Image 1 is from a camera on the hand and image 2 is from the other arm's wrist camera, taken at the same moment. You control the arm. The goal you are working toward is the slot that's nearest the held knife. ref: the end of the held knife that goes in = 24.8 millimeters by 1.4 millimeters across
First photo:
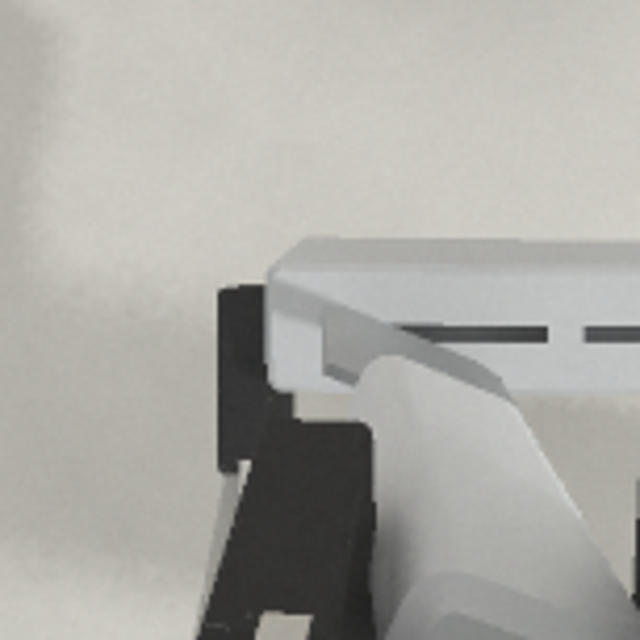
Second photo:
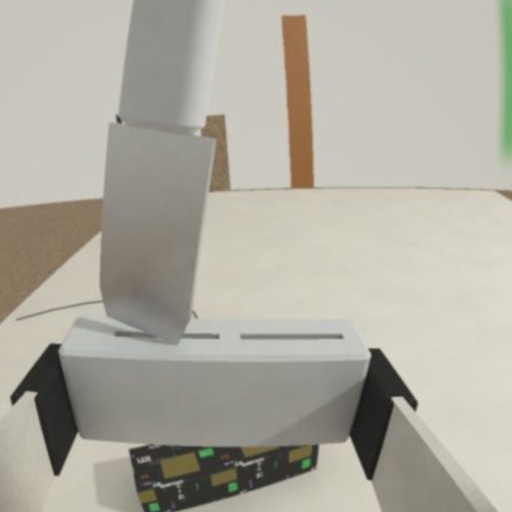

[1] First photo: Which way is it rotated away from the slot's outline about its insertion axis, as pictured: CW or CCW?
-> CW

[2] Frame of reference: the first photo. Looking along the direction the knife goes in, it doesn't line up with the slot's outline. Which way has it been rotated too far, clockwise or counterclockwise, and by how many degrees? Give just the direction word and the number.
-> clockwise 23.6

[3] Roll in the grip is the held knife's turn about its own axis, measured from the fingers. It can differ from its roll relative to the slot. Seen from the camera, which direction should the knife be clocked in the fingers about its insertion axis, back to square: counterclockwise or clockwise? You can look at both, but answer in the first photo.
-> counterclockwise

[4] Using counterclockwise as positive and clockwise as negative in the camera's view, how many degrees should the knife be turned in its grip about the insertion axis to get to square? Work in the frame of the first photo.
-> +23.5°

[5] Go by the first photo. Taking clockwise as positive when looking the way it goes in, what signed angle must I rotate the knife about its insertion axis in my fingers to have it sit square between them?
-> -23.5°

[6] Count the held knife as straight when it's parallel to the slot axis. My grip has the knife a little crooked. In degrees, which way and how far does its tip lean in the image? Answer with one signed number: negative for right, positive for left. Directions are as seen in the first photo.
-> 7.4°

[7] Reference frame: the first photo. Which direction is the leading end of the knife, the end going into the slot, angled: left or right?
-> left

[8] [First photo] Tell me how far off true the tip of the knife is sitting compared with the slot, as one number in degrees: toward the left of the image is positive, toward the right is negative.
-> 7.4°

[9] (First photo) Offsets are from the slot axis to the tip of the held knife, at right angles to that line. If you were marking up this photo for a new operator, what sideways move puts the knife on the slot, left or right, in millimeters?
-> Right, 6.2 mm

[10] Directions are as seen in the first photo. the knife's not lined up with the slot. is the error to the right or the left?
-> to the left

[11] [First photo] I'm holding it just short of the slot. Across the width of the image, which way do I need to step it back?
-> To the right.
